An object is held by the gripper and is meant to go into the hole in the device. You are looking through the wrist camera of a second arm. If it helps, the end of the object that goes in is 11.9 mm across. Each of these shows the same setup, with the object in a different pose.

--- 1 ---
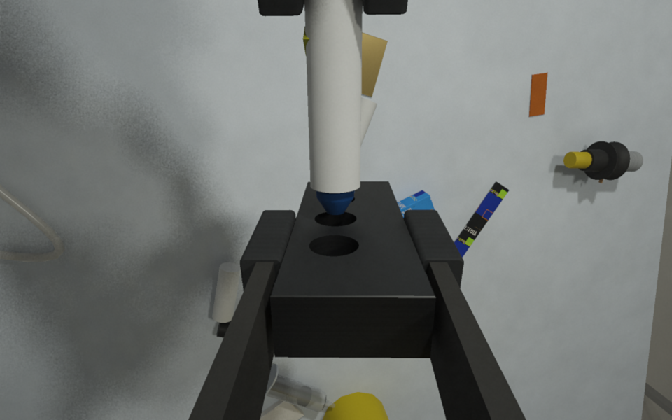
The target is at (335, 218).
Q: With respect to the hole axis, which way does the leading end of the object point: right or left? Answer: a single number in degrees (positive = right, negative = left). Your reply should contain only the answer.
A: 0
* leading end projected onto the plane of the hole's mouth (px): (335, 218)

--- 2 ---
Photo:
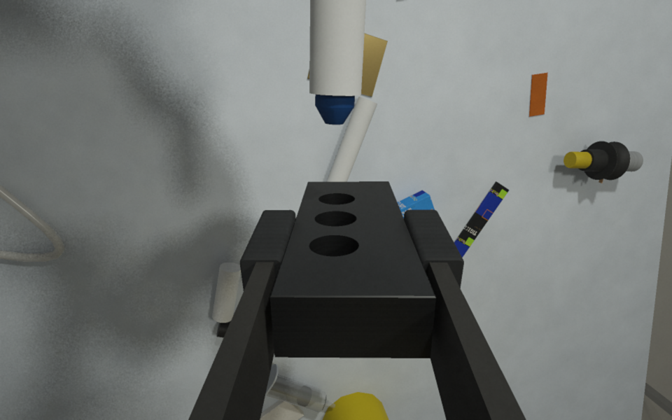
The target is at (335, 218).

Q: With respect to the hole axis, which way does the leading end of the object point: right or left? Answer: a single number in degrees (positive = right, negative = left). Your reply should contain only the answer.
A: -2
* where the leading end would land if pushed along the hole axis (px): (335, 213)

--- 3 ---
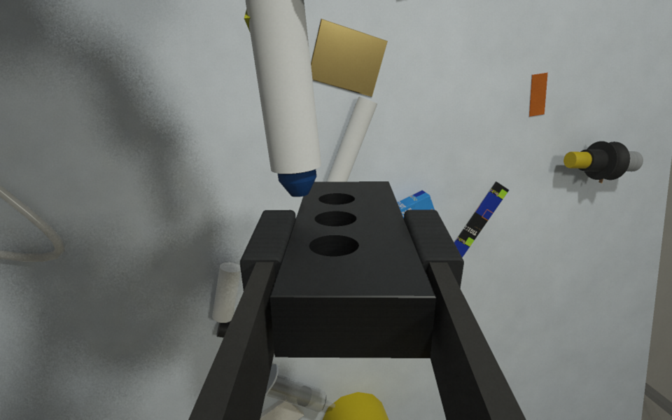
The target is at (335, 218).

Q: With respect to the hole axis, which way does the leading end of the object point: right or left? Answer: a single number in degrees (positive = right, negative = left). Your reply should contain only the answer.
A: 5
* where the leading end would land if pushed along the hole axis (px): (300, 218)

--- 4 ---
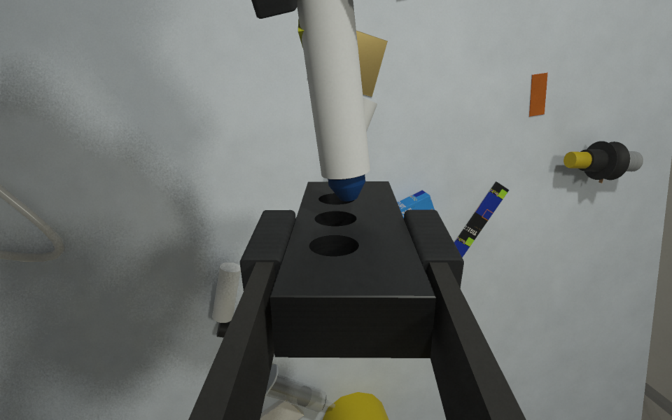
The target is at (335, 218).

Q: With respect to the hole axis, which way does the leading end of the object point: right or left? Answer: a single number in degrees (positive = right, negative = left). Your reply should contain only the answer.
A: 7
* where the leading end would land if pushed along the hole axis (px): (348, 214)

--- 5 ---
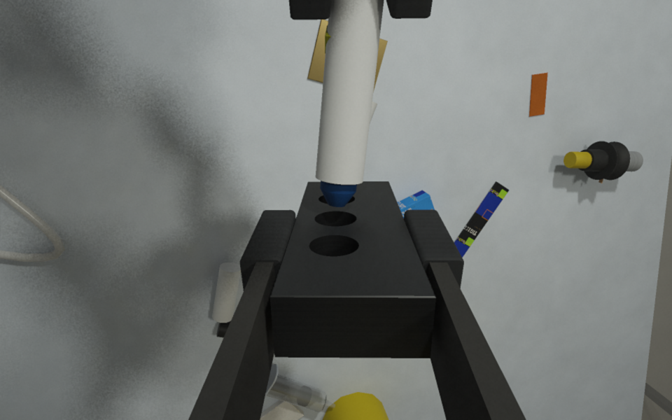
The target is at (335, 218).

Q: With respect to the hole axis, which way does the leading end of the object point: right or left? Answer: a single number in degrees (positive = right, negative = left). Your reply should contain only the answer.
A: -6
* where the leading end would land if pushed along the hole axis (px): (336, 212)
